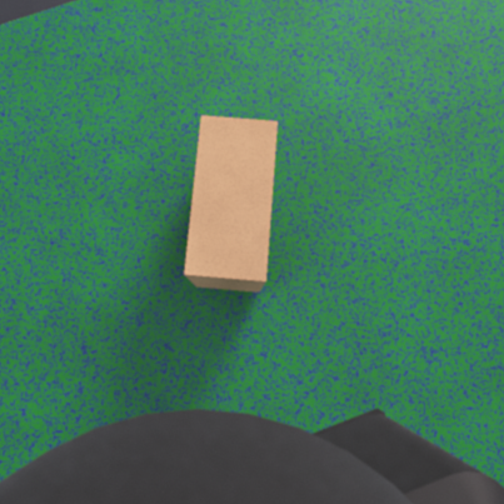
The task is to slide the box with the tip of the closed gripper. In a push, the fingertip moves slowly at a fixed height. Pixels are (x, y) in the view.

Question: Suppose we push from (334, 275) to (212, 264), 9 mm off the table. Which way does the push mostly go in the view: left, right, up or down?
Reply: left

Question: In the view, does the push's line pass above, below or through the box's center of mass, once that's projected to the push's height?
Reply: Below it

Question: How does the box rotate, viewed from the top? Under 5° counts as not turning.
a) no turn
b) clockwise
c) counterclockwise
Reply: b
